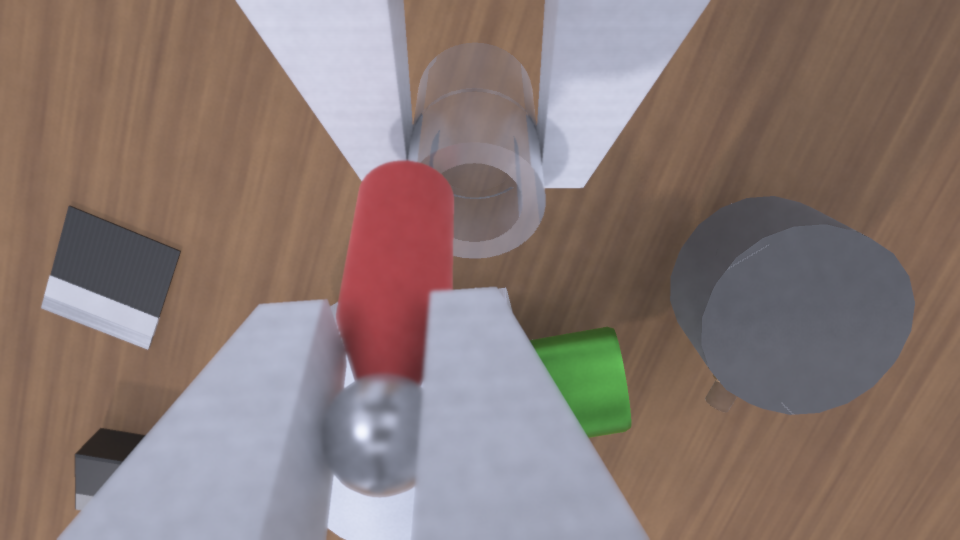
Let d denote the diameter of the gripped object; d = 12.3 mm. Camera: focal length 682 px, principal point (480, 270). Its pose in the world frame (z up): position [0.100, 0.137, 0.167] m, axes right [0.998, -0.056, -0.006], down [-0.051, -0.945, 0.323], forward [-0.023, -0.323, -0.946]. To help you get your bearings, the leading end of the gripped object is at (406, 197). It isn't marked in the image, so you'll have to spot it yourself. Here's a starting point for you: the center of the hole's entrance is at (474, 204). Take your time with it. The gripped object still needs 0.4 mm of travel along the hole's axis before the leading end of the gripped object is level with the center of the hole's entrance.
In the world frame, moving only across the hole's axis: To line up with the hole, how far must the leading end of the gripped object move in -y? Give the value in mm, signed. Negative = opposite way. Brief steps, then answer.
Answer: Move right ≈ 8.8 mm, along [0.99, -0.15, -0.04]
Move away from the camera ≈ 0.6 mm, along [-0.15, -0.91, -0.38]
y: 8.8 × -0.15 + 0.6 × -0.91 = -1.9 mm
So: 1.9

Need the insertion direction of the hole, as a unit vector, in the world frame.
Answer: [0.02, 0.39, -0.92]

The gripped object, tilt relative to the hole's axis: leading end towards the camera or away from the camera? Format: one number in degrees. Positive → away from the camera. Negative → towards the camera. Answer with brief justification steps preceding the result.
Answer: If it were straight, the gripped object would be seen about 36° from end-on
It's seen about 38° from end-on
Its tail end leans 38 - 36 = 2° away from the camera, so its leading end points towards the camera
So: -2

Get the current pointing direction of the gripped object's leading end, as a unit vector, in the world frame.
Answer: [0.00, 0.43, -0.90]

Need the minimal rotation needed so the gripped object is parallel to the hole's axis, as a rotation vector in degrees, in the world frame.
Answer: [-3, -1, 0]

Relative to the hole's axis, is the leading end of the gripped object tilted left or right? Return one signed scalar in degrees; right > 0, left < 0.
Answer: -1

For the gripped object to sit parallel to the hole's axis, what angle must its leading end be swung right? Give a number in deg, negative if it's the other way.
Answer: 1
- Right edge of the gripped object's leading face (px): (450, 200)
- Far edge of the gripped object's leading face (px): (405, 230)
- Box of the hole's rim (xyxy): [425, 163, 522, 241]
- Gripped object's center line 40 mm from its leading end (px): (377, 482)
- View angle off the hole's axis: 36°
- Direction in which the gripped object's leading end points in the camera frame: [-0.02, -0.70, 0.72]
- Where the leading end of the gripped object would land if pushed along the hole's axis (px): (406, 195)
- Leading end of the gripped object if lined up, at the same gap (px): (474, 206)
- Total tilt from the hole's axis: 3°
